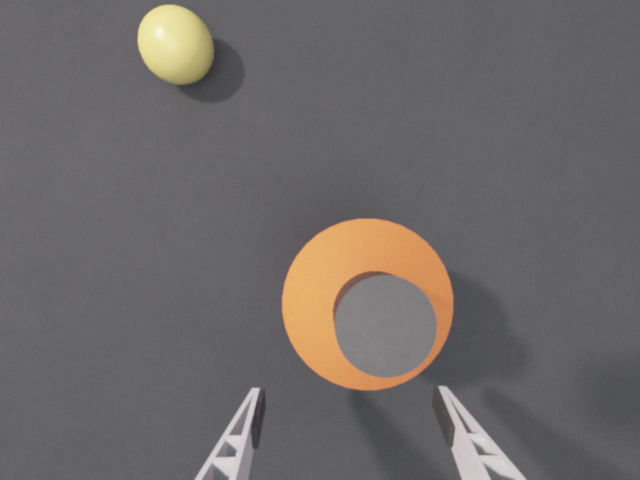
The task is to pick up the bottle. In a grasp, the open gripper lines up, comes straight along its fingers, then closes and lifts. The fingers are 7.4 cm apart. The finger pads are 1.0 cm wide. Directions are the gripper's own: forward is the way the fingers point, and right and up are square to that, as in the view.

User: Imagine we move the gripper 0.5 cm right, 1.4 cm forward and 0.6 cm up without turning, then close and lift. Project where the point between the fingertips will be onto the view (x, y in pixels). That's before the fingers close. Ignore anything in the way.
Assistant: [356, 364]

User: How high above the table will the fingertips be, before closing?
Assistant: 6.7 cm

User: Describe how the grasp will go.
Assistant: It slips out as the fingers close.

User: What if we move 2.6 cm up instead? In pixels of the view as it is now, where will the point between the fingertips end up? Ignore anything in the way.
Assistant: [349, 345]

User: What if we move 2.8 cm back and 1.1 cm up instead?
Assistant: [353, 424]
